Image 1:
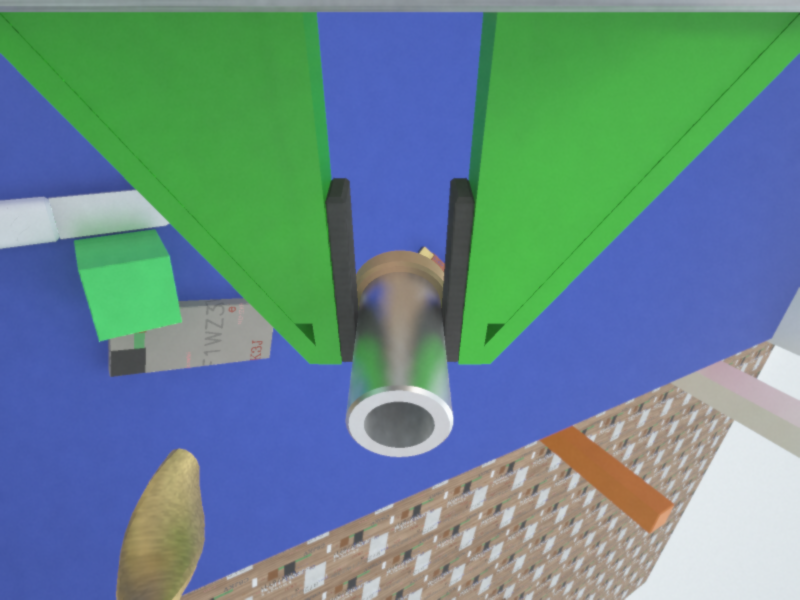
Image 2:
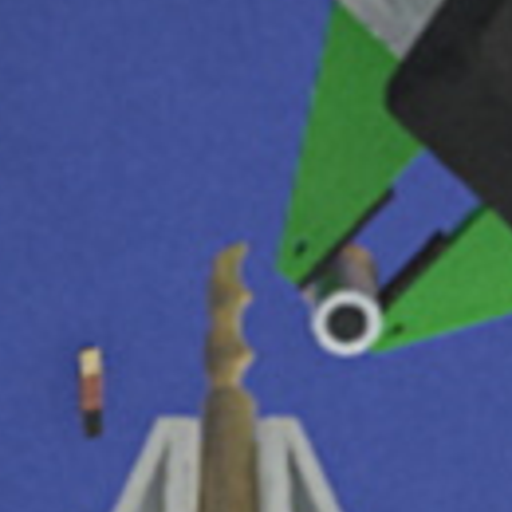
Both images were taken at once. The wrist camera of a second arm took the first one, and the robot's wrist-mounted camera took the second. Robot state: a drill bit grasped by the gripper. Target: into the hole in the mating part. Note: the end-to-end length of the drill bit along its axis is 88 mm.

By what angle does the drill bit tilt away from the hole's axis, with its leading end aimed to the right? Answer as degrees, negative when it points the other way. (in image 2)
-0.9

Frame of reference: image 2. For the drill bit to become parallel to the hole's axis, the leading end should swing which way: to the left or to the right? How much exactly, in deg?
right, 0.9°

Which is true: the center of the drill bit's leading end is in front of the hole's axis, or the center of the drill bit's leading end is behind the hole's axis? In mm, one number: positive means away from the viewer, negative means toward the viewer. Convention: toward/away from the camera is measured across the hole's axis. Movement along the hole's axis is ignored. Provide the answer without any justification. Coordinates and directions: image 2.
-14.5

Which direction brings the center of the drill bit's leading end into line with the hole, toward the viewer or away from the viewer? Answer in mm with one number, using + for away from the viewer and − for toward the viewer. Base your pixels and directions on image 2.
+14.5

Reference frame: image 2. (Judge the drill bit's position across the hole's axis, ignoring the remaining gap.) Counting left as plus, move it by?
-20.5 mm

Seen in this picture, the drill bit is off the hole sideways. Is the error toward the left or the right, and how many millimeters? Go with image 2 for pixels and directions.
Toward the left, 20.5 mm

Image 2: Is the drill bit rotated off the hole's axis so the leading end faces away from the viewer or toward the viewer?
toward

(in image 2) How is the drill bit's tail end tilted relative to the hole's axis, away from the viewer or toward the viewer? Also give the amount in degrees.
away, 8.0°
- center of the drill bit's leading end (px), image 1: [183, 466]
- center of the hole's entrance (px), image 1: [399, 425]
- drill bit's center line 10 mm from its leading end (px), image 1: [160, 558]
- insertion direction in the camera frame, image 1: [0.00, -0.59, 0.81]
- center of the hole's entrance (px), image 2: [346, 323]
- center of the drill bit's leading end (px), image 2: [229, 256]
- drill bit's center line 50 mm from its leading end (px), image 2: [228, 410]
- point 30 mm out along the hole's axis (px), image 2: [357, 389]
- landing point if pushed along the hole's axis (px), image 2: [229, 251]
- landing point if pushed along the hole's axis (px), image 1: [192, 445]

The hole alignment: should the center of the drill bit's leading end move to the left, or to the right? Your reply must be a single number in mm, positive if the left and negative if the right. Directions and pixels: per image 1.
-23.0

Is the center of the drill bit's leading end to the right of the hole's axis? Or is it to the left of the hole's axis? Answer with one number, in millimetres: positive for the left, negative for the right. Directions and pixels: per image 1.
+23.0
